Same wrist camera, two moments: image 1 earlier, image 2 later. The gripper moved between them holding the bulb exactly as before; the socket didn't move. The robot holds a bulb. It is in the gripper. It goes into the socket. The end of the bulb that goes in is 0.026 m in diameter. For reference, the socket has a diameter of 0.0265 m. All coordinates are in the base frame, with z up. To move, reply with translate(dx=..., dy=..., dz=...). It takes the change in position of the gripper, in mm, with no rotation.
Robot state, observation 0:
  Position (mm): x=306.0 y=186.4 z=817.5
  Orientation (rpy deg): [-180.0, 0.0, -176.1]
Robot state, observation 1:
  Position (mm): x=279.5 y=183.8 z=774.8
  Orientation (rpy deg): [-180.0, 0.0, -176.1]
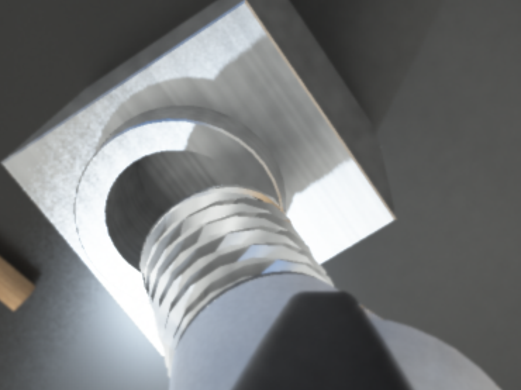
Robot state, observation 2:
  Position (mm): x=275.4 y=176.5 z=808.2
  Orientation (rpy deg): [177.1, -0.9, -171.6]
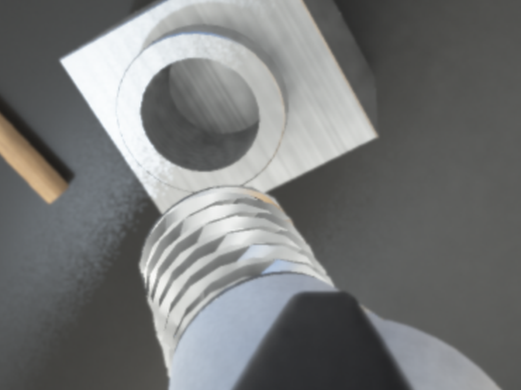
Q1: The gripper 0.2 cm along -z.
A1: translate(dx=0.0, dy=0.0, dz=-2.0)
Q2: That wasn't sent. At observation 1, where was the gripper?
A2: x=279.5 y=183.8 z=774.8
